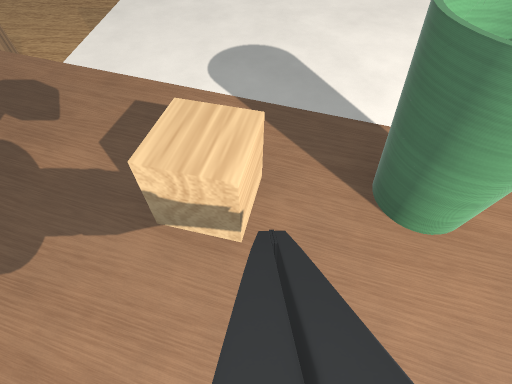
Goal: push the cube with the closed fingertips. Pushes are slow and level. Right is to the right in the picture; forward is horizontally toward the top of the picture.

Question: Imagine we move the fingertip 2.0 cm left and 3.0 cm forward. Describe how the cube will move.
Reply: It slides along with almost no turn.

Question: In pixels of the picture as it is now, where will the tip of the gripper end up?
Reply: [229, 189]

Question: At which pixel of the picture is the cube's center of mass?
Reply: [208, 170]

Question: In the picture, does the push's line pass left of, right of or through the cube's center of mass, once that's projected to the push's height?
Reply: Through it

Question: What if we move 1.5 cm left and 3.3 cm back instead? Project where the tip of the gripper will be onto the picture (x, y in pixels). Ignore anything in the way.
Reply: [232, 324]

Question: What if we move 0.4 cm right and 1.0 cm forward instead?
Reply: [278, 223]
